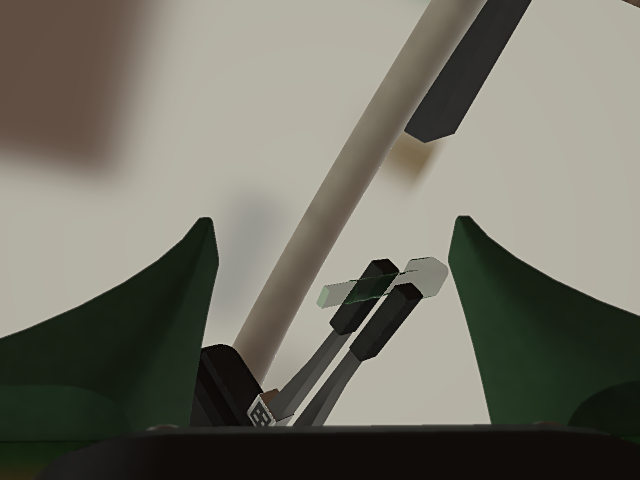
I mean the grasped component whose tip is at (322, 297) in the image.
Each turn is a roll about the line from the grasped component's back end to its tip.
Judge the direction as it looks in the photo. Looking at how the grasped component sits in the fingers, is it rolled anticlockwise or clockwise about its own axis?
anticlockwise
